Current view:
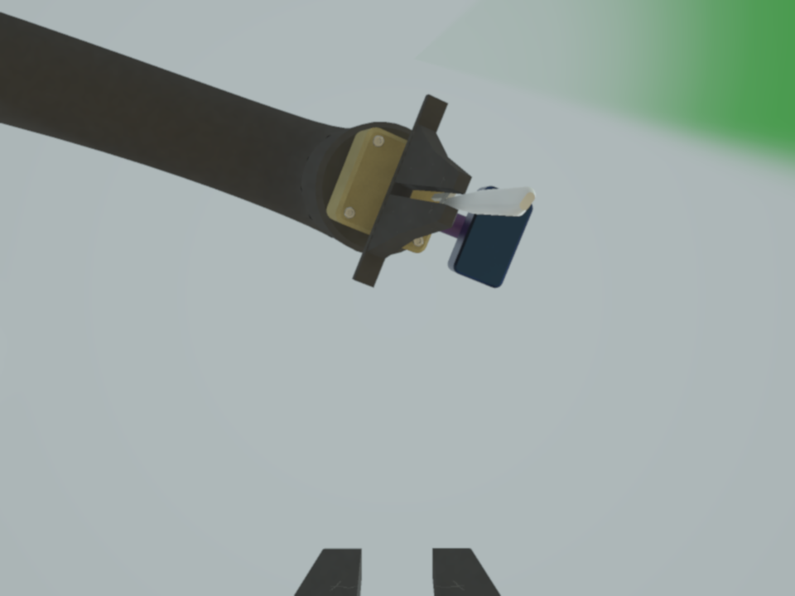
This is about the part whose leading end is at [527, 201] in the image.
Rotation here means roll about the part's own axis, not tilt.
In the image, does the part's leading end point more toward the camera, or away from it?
Toward
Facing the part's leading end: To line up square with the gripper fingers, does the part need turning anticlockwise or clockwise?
Anticlockwise
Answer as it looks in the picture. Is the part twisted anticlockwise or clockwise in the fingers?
Clockwise
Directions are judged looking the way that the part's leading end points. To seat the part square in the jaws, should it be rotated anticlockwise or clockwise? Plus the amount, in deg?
15° clockwise
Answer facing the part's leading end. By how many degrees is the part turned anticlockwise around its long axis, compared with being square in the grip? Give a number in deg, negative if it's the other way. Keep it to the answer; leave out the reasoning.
-15
